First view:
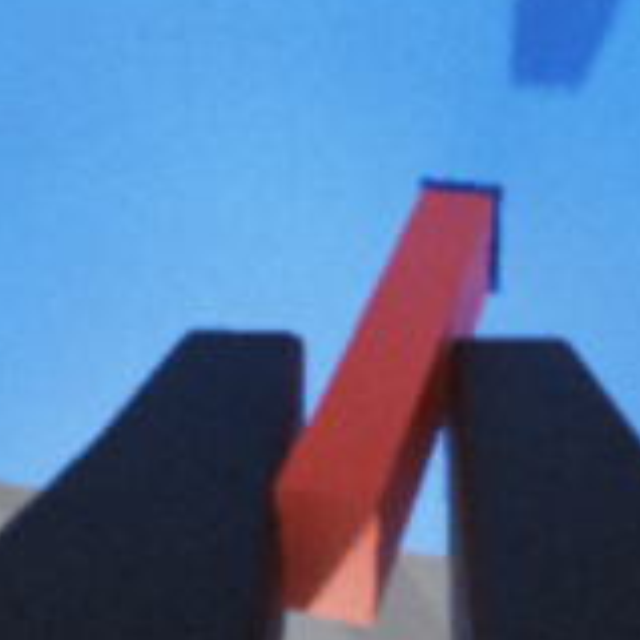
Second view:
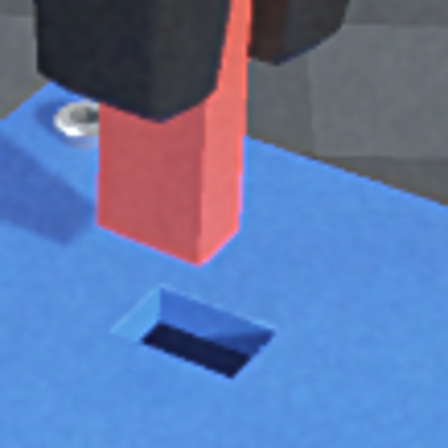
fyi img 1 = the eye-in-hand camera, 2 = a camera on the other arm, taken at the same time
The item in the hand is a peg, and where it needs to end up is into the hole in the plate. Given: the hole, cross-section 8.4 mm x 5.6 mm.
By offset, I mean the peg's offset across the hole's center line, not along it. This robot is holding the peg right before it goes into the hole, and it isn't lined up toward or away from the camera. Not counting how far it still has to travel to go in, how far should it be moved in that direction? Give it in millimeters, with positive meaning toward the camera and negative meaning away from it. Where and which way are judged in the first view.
-3 mm
